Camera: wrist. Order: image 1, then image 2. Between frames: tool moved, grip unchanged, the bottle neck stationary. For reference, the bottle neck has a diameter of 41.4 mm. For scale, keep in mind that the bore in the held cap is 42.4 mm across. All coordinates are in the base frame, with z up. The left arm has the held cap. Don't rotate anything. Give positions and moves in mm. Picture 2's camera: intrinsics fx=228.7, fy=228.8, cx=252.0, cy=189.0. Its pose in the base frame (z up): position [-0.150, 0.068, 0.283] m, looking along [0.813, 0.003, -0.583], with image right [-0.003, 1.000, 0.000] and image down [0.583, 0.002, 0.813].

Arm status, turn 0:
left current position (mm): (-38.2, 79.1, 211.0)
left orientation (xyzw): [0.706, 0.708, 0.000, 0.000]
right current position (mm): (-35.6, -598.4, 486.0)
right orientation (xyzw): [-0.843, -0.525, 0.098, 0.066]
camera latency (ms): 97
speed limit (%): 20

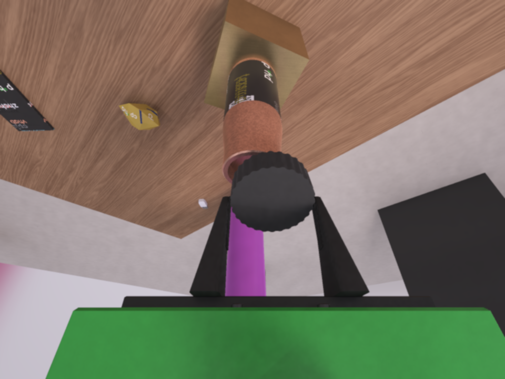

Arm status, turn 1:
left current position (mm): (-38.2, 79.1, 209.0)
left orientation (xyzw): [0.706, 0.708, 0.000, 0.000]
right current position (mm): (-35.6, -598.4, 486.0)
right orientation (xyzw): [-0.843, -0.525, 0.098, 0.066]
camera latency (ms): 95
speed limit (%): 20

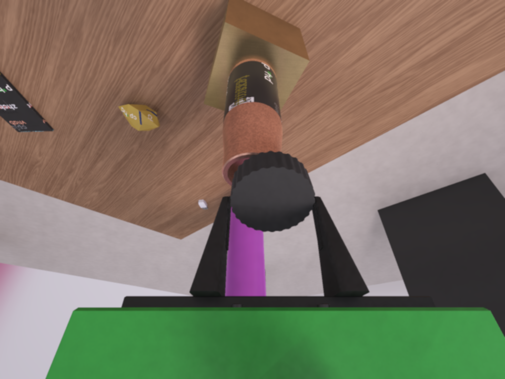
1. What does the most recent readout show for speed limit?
20%
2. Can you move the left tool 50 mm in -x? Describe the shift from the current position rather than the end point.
(-50.0, 0.0, 0.0)
